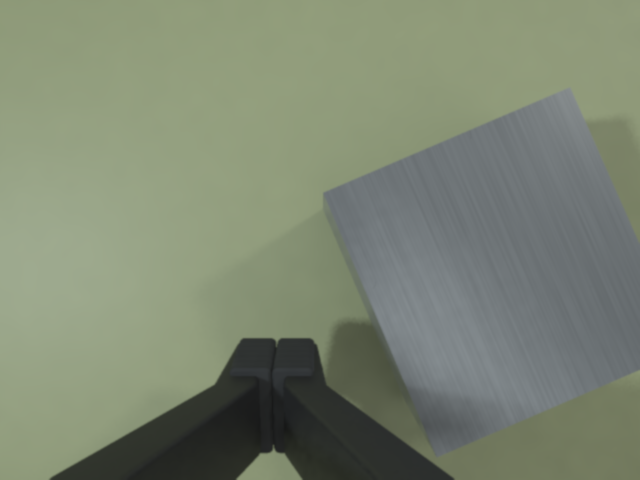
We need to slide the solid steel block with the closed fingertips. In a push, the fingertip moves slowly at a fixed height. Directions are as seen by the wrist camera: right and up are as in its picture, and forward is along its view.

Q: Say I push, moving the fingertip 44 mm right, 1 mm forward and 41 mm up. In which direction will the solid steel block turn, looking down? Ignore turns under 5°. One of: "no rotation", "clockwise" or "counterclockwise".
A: clockwise

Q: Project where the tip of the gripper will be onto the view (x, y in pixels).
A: (467, 196)

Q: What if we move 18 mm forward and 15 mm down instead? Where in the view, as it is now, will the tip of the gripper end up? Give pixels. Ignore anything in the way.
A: (283, 416)

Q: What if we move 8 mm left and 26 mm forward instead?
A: (255, 352)

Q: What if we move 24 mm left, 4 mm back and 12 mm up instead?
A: (167, 325)

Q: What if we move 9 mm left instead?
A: (239, 376)

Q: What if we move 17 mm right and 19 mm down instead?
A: (351, 461)

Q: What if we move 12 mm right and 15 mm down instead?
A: (329, 443)
